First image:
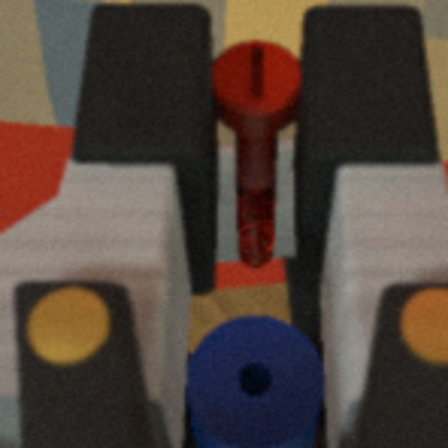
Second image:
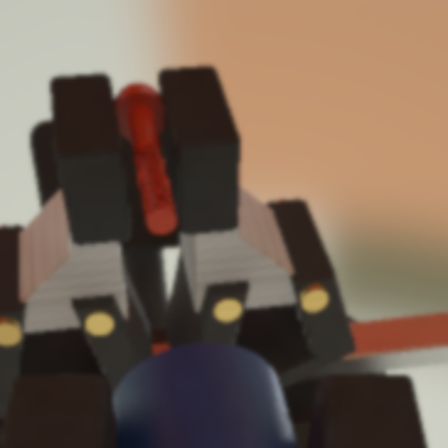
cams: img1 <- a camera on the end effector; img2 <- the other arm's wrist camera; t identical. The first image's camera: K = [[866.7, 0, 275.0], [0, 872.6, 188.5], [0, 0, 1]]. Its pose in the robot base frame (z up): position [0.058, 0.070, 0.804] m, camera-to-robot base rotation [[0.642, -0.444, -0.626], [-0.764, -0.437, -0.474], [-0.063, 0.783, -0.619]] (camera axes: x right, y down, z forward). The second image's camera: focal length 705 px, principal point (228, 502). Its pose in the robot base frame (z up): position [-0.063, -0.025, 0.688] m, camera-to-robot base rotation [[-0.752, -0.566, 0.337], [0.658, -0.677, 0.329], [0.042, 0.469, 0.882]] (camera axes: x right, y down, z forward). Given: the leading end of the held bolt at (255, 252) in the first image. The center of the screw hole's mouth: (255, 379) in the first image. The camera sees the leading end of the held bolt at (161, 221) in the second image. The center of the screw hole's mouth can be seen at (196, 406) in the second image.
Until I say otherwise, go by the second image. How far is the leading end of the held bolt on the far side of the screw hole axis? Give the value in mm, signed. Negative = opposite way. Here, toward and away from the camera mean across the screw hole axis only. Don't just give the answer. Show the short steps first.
The second image: tip at (161, 221), screw hole at (196, 406)
The first image: tip at (255, 252), screw hole at (255, 379)
Let g be the gap along the axis, d the offset away from the second image's camera, and s the offset to the right in the second image
s ≈ 0.3 mm
In the second image it looks 24.3 mm out along the axis: 0.75 g - 0.66 d = 24.3
In the first image it looks 13.2 mm out along the axis: 0.35 g - 0.93 d + 0.11 s = 13.2
Solving: g = 29.8 mm, d = -2.9 mm
Answer: -2.9
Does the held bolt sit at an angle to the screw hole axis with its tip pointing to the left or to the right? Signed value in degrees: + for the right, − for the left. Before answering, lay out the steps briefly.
Tip at (161, 221)
20 mm back along its center line: (145, 140)
If it were straight, that would be at (145, 140)
The difference has a component of 0.0 px to the right
At about 6.87 px/mm, that's 0.0 / 6.87 = 0.0 mm
Its rear end leans asin(0.0 / 20) = 0° that way
Answer: 0
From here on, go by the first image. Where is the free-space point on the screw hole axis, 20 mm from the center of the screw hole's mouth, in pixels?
(255, 317)
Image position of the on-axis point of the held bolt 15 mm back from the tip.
(256, 175)
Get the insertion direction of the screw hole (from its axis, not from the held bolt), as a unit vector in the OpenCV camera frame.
[-0.02, 0.54, 0.84]
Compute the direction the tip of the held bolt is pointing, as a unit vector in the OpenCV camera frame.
[-0.02, 0.54, 0.84]
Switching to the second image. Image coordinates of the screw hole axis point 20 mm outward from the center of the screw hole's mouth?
(173, 289)
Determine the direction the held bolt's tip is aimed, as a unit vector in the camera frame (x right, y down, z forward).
[0.17, 0.81, -0.55]
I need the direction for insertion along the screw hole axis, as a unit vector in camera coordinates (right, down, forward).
[0.17, 0.81, -0.55]
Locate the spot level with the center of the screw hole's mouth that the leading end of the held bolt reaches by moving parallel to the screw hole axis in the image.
(195, 387)
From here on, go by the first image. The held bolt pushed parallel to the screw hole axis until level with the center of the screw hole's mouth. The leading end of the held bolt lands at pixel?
(255, 358)
